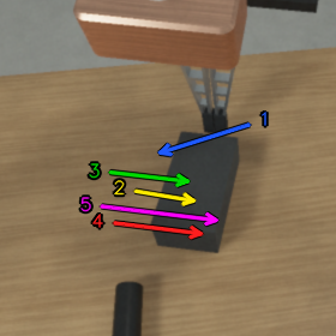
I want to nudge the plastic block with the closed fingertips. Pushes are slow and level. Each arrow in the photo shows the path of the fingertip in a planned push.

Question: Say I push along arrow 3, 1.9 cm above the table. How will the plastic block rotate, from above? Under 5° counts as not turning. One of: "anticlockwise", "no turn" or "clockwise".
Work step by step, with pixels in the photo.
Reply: The push goes from [110, 172] to [187, 181].
In the photo, it goes mostly right.
The center of mass is at [198, 189]. Projected to the push's height, it's at [197, 183].
The push's line passes through the center of mass.
Pushing right, through the center of mass, slides it with almost no turn.
Answer: no turn
